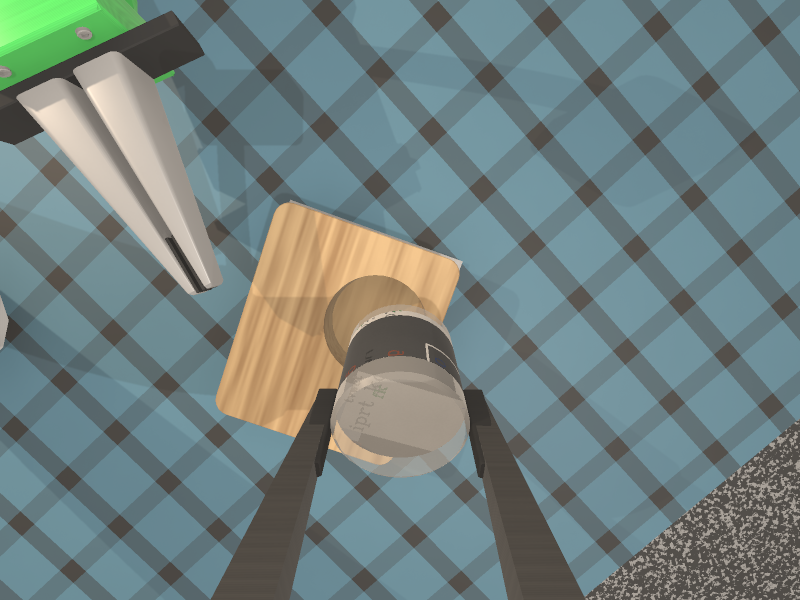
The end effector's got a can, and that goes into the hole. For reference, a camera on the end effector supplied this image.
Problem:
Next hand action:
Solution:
Tilt the can's rear end 20 deg toward the top of the picture, pivoting on its leading end. Move the can 0.0144 m to the left and 0.0104 m toward the top of the picture. Then guide it straight in.
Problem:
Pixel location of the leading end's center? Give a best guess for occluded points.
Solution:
(400, 348)
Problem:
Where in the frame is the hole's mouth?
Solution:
(375, 327)
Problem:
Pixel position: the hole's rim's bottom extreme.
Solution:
(376, 378)
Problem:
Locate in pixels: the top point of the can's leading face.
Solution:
(400, 306)
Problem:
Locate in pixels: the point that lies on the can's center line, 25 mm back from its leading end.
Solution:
(400, 376)
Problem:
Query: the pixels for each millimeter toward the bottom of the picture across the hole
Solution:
1.7
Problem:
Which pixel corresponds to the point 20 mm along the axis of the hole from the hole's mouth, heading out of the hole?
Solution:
(373, 333)
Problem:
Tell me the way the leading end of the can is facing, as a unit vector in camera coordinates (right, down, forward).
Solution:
[0.01, -0.43, 0.90]
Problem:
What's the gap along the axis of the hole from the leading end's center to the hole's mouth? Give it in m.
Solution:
Hard to tell from nearly end-on: roughly 0.0000 to 0.0220 m. A look from the side would help.
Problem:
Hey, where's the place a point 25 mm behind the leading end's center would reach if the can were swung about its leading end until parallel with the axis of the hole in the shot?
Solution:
(401, 360)
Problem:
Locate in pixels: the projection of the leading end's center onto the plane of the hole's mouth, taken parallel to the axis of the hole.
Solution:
(400, 345)
